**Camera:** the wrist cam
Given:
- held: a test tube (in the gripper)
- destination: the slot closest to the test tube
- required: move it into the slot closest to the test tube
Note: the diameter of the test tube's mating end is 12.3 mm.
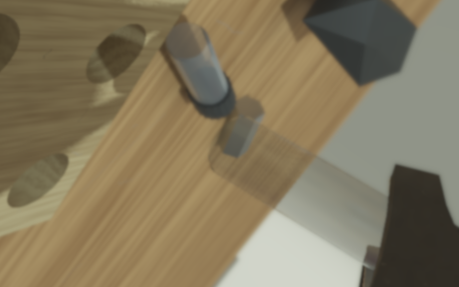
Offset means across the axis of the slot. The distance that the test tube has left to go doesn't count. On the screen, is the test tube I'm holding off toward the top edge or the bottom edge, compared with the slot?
top

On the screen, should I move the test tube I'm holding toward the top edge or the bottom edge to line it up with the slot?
bottom

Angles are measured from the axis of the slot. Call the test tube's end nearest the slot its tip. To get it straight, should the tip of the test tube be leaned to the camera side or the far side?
Lean it 16° to the camera side.

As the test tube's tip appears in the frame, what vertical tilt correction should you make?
Tip tilted up

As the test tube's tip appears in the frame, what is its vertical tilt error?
Tip tilted down

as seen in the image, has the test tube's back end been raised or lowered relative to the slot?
it's been raised.
